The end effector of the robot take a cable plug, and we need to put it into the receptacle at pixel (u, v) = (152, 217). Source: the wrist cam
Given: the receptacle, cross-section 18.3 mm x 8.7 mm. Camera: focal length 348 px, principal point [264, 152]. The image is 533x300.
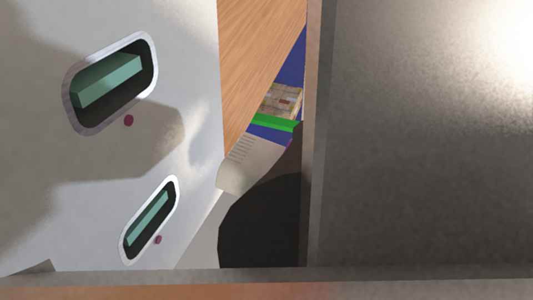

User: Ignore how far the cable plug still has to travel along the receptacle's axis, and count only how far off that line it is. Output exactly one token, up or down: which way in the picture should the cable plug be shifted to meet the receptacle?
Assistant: down

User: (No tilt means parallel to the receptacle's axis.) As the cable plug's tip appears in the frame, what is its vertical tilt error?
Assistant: Tip tilted up

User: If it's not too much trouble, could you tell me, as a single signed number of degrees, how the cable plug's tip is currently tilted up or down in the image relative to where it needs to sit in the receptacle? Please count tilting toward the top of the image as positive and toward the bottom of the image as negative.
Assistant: +6°

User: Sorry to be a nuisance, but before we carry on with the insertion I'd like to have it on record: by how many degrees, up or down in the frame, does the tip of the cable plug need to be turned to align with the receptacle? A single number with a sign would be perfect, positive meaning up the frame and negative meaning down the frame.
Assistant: -6°

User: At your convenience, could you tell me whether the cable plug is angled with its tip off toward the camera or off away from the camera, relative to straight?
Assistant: Toward

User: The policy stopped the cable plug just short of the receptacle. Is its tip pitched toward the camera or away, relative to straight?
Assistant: Its tip is pitched toward the camera.

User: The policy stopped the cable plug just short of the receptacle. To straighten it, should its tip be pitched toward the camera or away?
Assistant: Its tip should be pitched away from the camera.

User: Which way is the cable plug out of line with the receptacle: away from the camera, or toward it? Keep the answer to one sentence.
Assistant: It is out of line away from the camera.
